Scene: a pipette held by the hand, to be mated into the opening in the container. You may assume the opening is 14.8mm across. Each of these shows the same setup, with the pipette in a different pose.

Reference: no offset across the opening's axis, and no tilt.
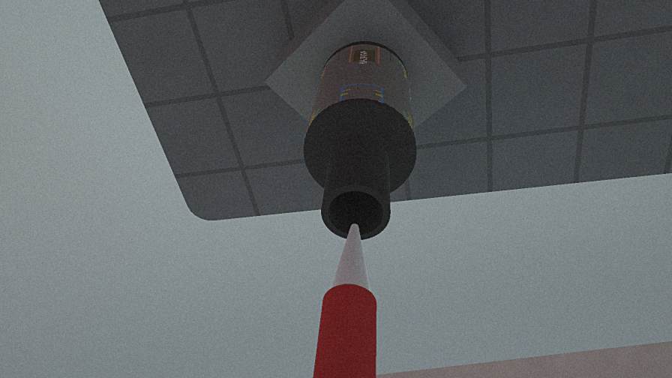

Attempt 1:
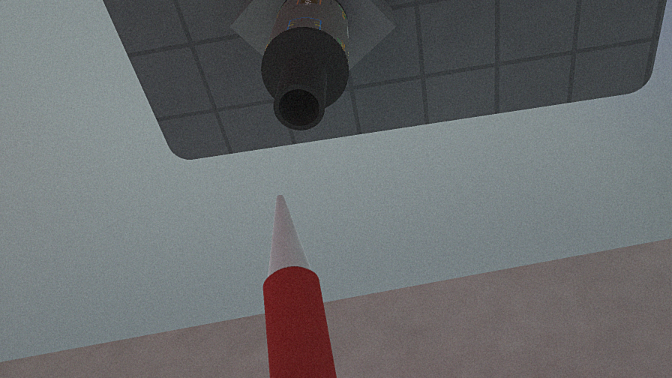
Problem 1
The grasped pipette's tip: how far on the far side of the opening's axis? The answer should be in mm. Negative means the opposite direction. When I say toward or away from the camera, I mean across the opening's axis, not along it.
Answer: -9.9
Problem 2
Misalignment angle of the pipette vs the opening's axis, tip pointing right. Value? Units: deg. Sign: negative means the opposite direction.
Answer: -11.8
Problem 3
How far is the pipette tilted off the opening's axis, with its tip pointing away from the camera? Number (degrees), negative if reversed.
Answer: -4.3
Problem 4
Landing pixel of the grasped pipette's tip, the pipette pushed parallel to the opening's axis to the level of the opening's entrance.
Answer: (300, 82)
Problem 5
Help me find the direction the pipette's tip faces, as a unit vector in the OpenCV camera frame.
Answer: [-0.17, -0.68, 0.72]
